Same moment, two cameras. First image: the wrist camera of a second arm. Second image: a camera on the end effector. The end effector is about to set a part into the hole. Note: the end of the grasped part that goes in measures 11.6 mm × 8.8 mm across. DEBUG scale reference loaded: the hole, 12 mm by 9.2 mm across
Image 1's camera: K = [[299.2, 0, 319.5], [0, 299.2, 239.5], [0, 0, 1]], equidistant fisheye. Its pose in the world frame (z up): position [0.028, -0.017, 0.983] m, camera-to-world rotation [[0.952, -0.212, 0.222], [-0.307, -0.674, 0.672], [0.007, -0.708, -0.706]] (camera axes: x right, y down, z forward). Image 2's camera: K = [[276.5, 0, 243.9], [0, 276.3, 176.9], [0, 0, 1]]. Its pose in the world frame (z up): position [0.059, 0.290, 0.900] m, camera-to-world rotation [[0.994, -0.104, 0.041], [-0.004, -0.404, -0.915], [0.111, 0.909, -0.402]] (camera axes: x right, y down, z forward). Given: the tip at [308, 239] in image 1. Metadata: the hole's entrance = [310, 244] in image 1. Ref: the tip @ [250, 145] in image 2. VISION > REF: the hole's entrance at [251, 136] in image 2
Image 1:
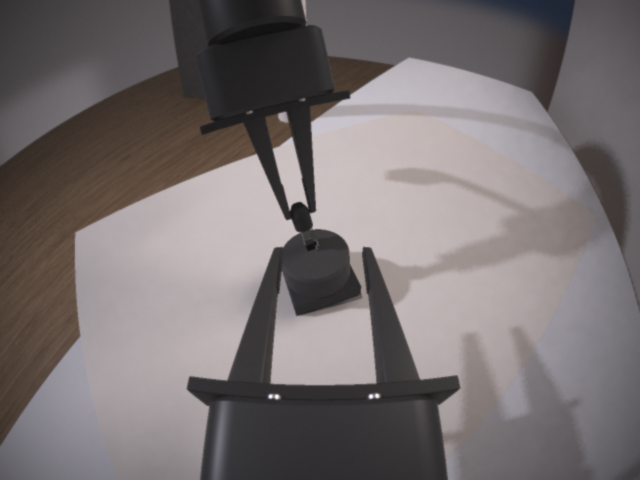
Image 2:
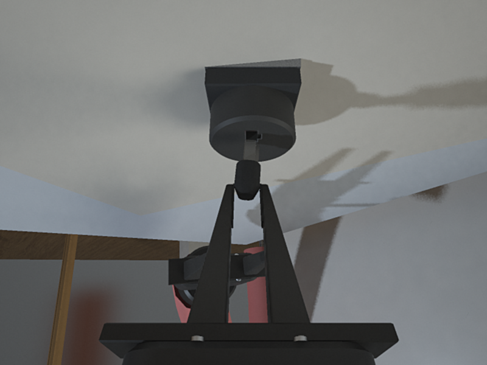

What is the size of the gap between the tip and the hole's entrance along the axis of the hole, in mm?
6.2

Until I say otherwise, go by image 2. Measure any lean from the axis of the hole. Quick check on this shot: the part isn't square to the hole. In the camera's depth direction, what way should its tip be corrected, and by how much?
Toward the camera, 5°

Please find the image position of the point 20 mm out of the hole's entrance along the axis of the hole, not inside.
[252, 165]

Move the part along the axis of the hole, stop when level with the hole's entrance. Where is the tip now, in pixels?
[250, 136]

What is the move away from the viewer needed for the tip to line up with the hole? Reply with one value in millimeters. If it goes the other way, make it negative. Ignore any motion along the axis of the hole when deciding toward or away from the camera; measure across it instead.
-0.1

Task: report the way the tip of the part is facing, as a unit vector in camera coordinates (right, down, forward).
[0.08, -0.87, 0.48]

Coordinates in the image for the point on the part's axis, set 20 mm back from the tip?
[247, 174]

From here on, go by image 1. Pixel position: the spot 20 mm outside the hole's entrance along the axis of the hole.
[306, 227]

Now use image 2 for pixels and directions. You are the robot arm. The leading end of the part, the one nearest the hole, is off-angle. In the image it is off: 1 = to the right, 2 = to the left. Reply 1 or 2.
1

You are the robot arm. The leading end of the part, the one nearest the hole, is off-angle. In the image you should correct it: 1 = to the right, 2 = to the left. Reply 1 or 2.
2

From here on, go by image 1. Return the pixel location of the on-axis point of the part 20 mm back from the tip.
[302, 220]

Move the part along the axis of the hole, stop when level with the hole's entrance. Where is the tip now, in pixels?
[309, 245]

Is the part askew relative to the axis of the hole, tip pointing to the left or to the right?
right

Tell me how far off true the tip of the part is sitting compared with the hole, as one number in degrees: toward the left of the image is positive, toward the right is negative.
-5°
